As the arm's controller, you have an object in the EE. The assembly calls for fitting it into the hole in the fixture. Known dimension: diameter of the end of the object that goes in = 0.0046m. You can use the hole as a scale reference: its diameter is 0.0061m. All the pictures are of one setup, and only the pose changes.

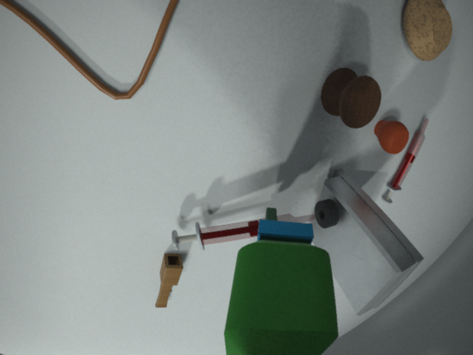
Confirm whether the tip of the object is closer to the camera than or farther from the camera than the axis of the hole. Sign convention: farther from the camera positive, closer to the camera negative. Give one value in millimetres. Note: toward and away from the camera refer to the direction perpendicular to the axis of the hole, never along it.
0.0
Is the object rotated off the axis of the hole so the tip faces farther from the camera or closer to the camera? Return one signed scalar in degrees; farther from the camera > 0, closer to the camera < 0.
-9.1
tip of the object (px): x=314, y=216

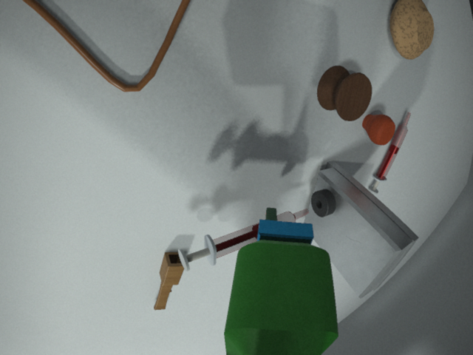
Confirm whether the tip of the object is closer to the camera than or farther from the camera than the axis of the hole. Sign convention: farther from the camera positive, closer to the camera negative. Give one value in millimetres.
+4.8
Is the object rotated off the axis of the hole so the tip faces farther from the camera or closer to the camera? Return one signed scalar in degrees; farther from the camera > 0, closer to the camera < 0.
+6.7
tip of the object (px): x=307, y=211
